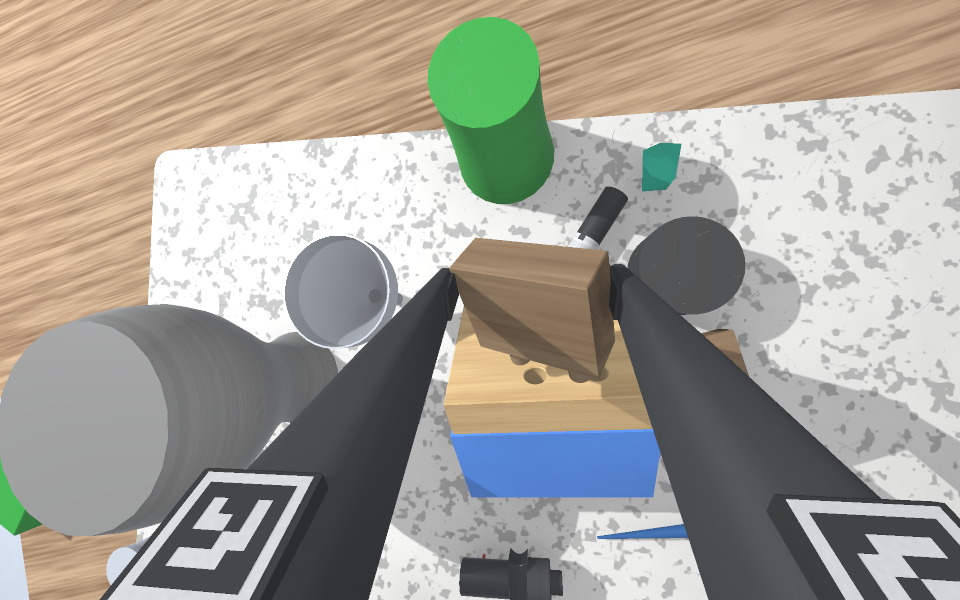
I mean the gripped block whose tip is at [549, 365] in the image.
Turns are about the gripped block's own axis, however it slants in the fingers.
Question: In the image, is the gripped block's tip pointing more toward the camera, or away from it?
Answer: Away

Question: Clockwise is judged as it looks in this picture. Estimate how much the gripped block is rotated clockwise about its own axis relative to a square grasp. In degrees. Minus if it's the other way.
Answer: 26

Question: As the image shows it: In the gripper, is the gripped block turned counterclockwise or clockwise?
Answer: Clockwise
